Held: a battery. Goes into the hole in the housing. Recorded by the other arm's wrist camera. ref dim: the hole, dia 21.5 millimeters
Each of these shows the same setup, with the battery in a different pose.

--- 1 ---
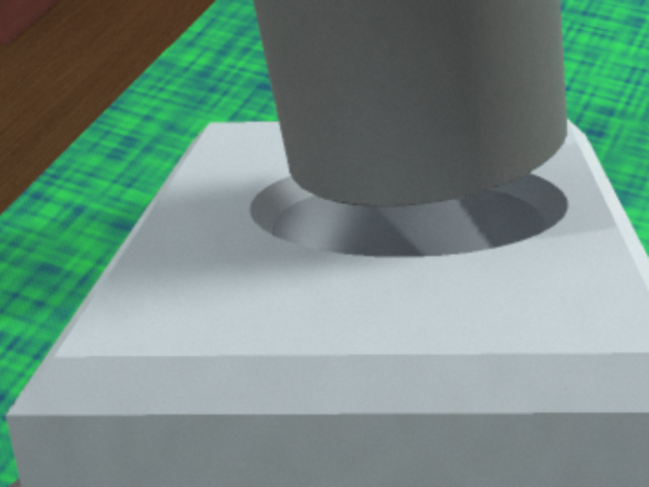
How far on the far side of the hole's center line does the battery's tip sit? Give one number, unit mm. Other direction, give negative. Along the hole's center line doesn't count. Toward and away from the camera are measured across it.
-1.4
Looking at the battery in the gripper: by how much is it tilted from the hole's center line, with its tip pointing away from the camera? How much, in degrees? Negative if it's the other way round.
6
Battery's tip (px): [426, 148]
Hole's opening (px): [408, 201]
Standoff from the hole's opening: 4.5 mm

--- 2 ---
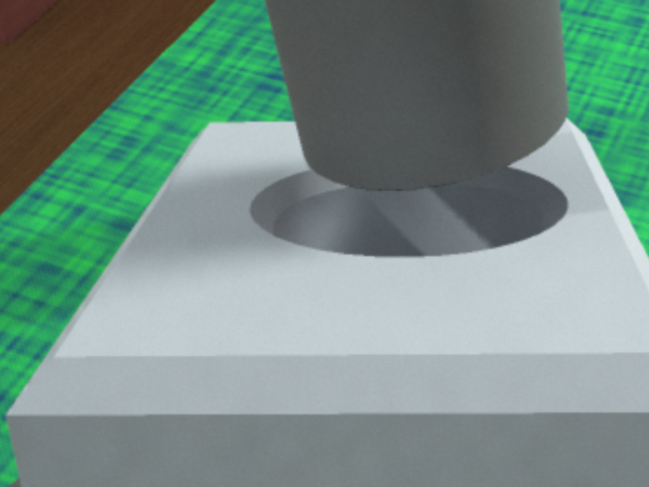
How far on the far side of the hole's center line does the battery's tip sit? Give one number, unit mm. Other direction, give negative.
3.1
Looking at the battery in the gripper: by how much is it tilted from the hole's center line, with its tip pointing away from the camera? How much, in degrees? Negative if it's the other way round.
10
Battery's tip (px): [434, 128]
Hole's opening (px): [408, 201]
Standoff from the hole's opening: 4.8 mm

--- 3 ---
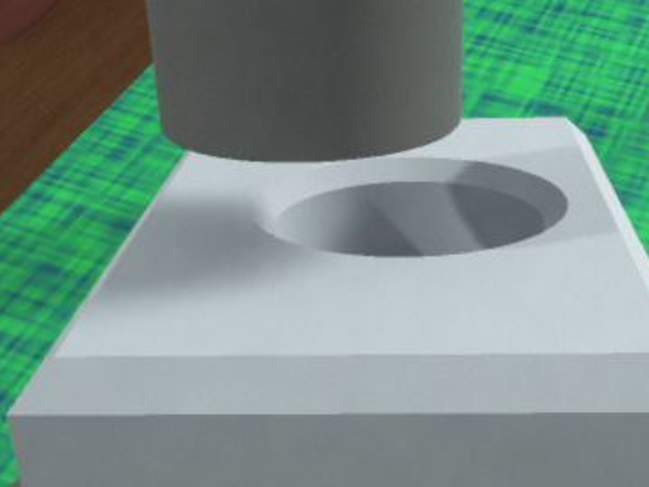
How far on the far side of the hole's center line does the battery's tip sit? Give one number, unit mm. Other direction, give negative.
-5.7
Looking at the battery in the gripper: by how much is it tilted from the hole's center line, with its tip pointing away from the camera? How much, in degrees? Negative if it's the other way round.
0
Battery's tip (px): [311, 124]
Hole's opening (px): [408, 201]
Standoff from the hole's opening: 7.5 mm

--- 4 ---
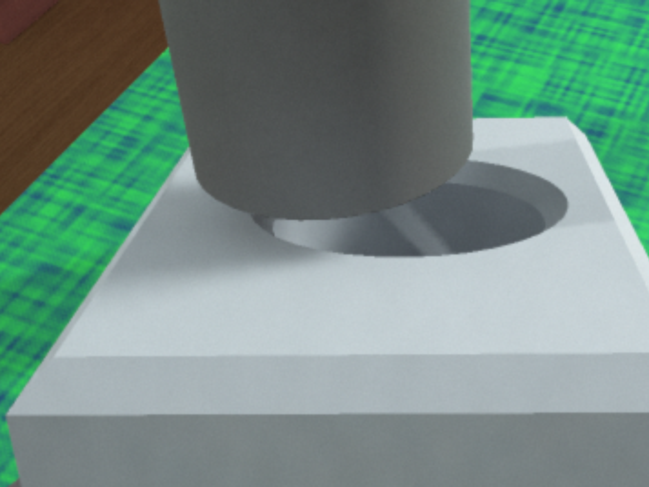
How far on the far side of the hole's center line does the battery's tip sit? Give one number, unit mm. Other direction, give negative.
-1.5
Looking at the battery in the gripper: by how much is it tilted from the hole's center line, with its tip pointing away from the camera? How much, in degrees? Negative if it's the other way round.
11
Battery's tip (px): [333, 153]
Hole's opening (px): [408, 201]
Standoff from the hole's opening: 4.3 mm

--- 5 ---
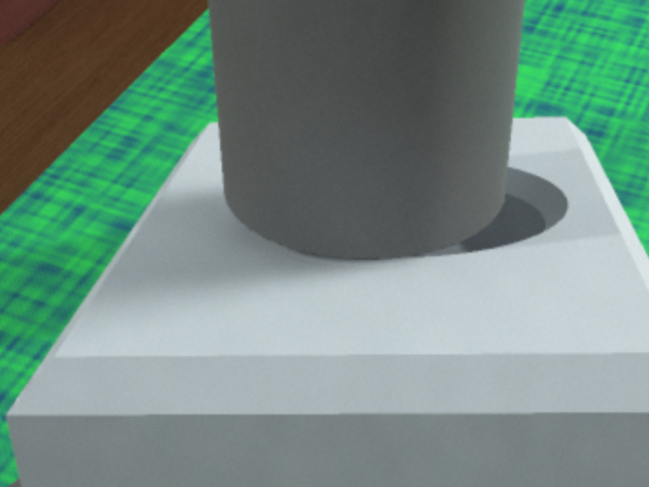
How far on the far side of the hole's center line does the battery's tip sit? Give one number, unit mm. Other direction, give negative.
-3.1
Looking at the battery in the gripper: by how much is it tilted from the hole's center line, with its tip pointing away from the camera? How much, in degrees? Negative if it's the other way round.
11
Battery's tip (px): [364, 190]
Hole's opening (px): [408, 201]
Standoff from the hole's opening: 1.9 mm

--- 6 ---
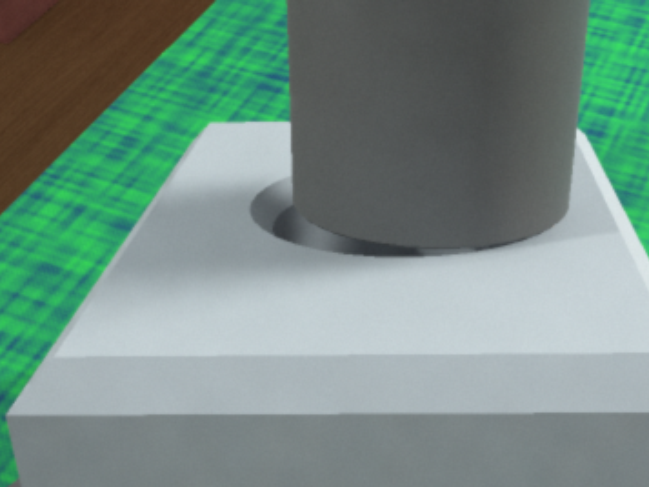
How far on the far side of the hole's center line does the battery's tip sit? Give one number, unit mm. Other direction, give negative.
-2.1
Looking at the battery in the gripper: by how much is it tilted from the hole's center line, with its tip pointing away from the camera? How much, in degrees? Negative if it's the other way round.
1
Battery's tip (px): [429, 202]
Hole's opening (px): [408, 201]
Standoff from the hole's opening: 0.5 mm
